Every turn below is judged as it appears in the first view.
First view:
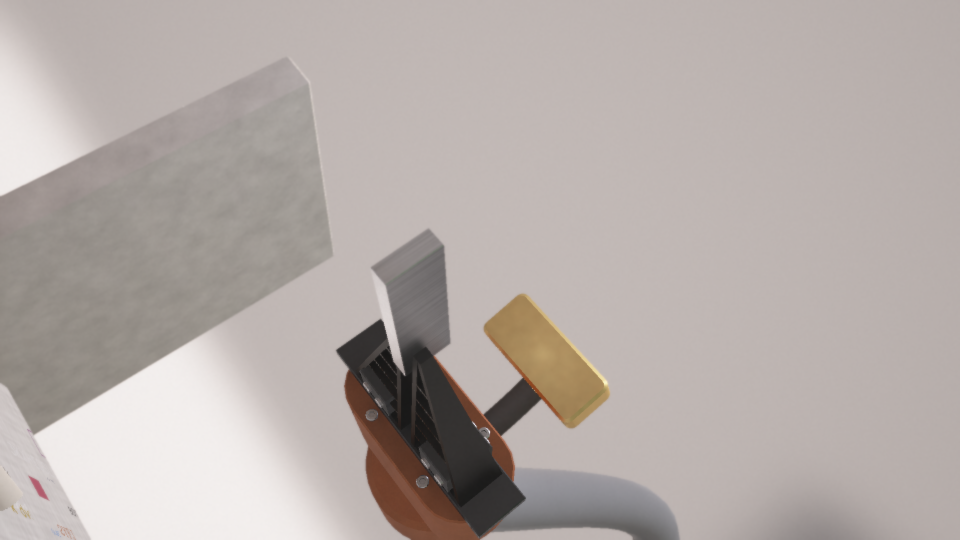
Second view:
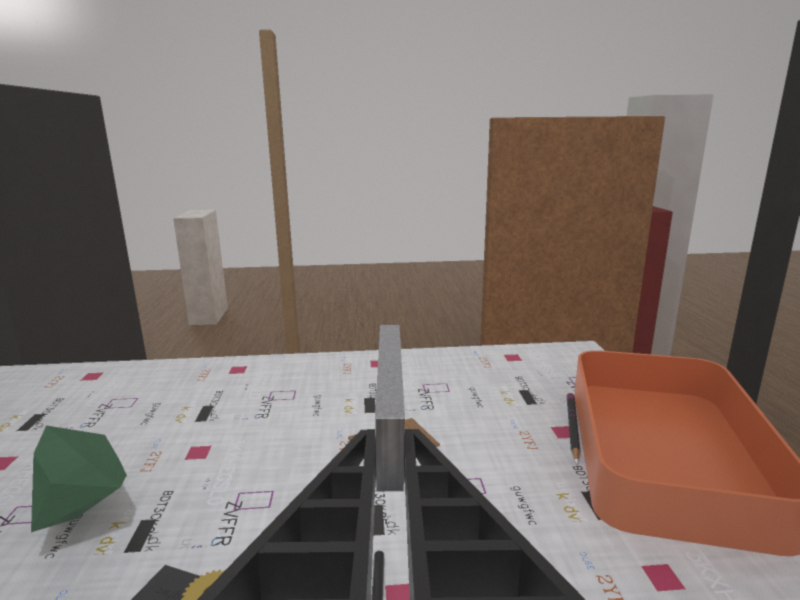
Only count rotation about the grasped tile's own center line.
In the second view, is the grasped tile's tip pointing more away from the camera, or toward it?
away
